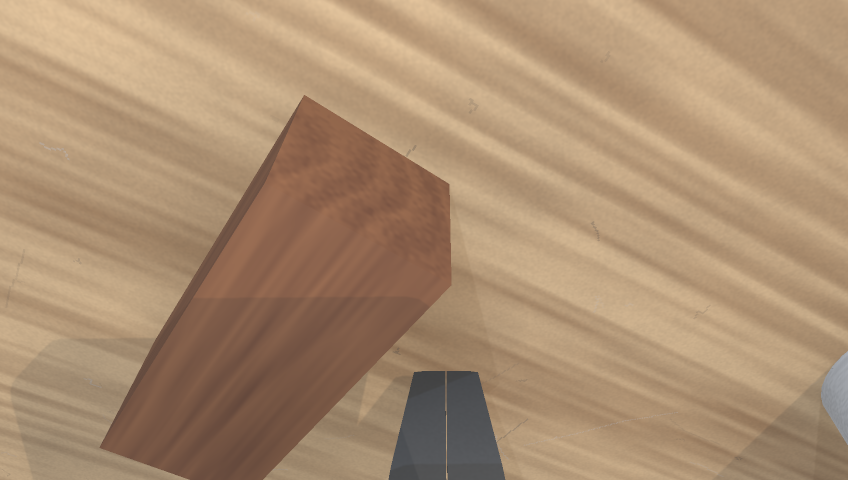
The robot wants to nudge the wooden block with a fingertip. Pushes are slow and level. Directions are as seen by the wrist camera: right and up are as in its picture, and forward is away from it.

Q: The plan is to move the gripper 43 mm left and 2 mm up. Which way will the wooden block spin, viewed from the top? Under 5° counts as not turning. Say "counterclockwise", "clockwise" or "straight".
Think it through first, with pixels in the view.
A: The push goes from (445, 377) to (241, 369).
In the view, it goes mostly left.
The center of mass is at (270, 318). Projected to the push's height, it's at (277, 297).
The push's line passes below the center of mass.
Pushing left, below the center of mass, turns it clockwise.
Answer: clockwise
